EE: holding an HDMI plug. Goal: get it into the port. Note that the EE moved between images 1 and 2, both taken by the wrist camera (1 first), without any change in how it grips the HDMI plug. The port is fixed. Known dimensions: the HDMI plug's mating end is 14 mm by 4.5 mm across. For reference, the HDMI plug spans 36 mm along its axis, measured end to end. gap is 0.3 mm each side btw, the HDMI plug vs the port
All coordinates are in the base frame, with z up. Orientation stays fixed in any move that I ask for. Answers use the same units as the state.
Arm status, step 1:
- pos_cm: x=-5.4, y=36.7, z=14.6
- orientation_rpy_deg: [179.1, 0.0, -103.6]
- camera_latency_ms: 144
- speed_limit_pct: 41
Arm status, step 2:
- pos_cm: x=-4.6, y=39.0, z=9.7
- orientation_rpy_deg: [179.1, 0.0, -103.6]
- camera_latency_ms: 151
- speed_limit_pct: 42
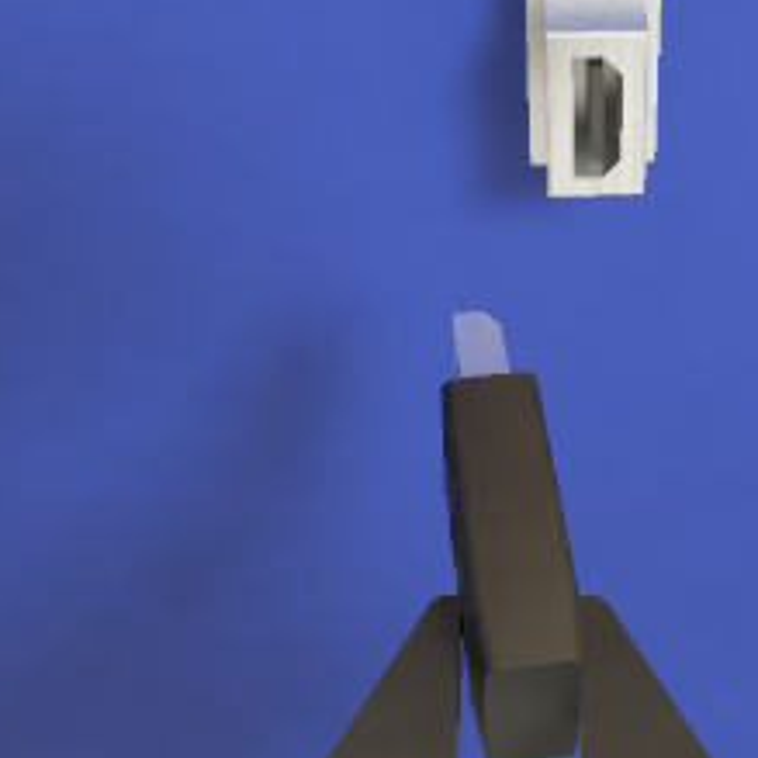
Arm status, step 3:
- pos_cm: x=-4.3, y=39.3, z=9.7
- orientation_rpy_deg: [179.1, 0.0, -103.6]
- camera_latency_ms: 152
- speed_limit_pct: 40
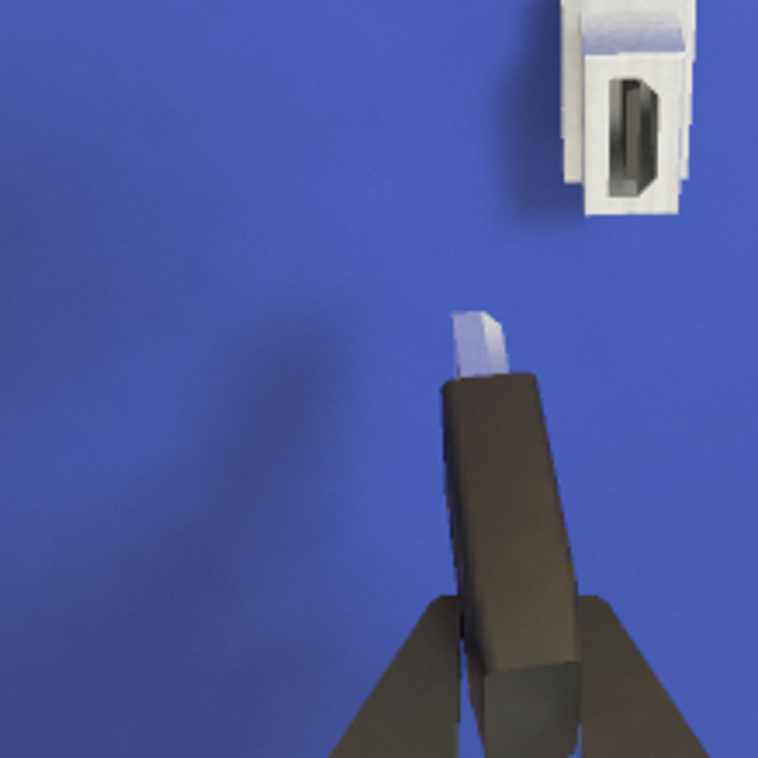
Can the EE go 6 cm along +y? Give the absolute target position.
x=-4.3, y=45.3, z=9.7
